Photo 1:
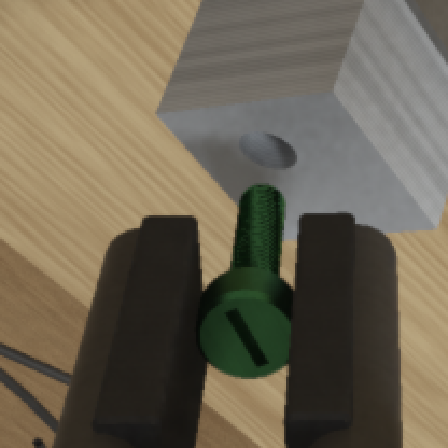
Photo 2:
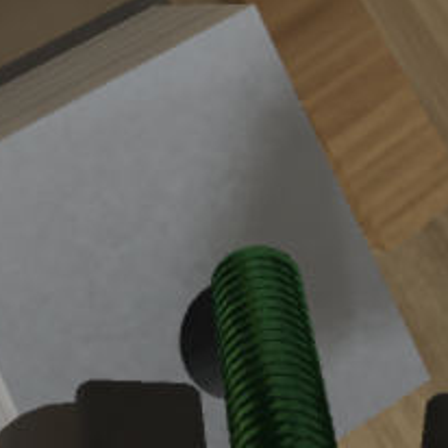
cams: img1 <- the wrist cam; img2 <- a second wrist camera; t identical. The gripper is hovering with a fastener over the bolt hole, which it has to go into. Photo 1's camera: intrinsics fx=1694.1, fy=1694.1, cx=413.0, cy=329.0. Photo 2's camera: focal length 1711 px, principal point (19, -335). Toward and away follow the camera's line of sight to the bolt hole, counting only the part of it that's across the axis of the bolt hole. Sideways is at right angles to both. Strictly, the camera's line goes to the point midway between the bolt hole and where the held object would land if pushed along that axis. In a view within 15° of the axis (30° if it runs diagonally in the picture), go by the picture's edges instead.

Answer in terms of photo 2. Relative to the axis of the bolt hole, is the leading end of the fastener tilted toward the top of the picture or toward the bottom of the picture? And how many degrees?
up, 33°
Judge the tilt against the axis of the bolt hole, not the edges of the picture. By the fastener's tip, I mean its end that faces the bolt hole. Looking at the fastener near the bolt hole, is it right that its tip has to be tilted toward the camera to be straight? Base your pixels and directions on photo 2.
Yes
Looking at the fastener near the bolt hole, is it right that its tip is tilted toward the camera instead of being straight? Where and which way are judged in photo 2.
No
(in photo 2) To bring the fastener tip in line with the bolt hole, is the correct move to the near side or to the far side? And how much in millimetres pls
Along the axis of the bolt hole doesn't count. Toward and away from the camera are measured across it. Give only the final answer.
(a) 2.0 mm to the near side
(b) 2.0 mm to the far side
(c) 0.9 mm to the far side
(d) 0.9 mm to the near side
b
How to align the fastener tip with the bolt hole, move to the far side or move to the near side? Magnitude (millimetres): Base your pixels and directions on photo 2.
far side, 2.0 mm
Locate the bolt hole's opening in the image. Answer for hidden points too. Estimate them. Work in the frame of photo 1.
(267, 150)
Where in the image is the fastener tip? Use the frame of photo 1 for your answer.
(262, 203)
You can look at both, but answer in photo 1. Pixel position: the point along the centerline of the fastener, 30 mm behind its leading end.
(248, 329)
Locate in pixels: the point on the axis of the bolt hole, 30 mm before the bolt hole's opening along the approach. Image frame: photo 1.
(192, 357)
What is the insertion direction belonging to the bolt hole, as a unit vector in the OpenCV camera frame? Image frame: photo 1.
[0.25, -0.84, 0.47]
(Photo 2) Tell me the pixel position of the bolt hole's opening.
(233, 339)
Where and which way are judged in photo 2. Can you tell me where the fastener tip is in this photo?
(255, 282)
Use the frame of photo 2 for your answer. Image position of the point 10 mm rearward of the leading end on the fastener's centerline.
(274, 393)
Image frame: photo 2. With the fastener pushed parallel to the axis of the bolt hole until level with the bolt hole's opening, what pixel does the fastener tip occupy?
(225, 271)
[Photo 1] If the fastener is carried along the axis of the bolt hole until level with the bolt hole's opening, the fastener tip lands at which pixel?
(274, 171)
